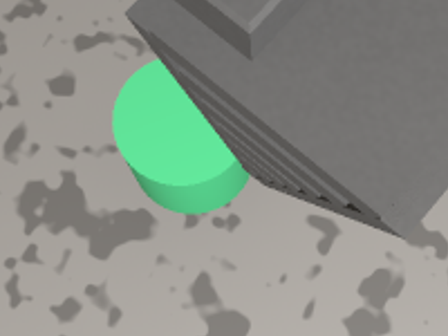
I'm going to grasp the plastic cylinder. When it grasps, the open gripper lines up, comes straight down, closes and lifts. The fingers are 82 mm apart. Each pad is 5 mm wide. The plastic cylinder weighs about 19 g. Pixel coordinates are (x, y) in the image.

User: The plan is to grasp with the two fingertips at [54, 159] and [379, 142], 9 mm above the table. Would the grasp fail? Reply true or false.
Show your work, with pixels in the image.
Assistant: Way in: clear.
The fingers overlap it by 17 mm from their tips.
Width at the pads: 32 mm
Once gripped, the pads press on it head-on.
Weight: about 19 g
Center of mass: [187, 138], 2 mm horizontally from the middle of where it's gripped
The pads can hold that.
Answer: false
